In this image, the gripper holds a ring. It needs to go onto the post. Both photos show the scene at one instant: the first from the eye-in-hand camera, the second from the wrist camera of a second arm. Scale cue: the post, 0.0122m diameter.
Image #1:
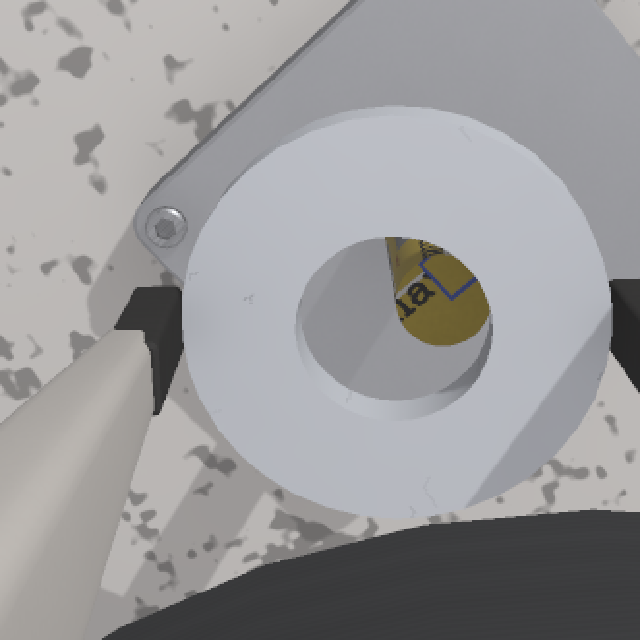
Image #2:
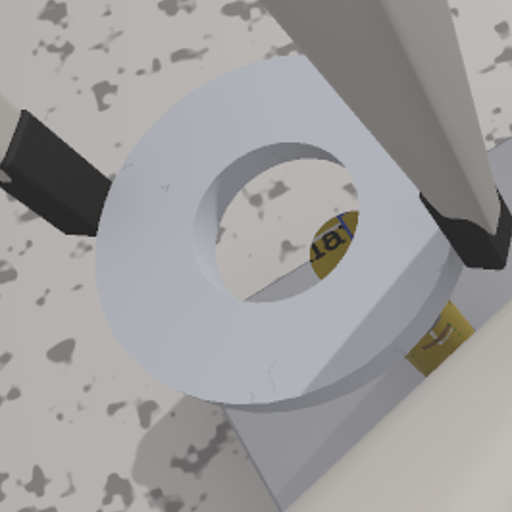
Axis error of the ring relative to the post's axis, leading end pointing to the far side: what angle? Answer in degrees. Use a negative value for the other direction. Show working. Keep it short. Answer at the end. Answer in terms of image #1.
Leading end at (394, 313)
10 mm back along its center line: (392, 344)
If it were straight, that would be at (399, 340)
The difference has a component of 2.4 px to the far side
At about 8.13 px/mm, that's 2.4 / 8.13 = 0.3 mm
Its back end leans asin(0.3 / 10) = 2° that way, so its leading end points to the near side
So: -2
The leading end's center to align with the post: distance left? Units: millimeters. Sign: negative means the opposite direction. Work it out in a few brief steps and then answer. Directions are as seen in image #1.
Leading end at (394, 313), post at (444, 301)
Gap along the axis ≈ 4.4 mm
Pushed straight on, it lands at (392, 303)
Its miss has a component of 50.6 px left
Scale that way ≈ 7.91 px/mm
Offset = 50.6 / 7.91 = 6.4 mm
So: -6.4
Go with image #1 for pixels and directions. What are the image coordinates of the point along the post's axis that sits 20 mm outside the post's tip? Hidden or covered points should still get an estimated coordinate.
(460, 355)
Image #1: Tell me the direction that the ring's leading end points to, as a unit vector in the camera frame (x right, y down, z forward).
[0.09, -0.41, 0.91]
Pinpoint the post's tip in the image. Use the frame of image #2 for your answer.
(351, 248)
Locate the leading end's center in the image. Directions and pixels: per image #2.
(295, 235)
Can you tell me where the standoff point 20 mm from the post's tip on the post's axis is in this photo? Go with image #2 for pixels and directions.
(299, 193)
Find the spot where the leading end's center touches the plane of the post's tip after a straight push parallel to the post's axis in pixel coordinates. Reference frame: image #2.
(307, 246)
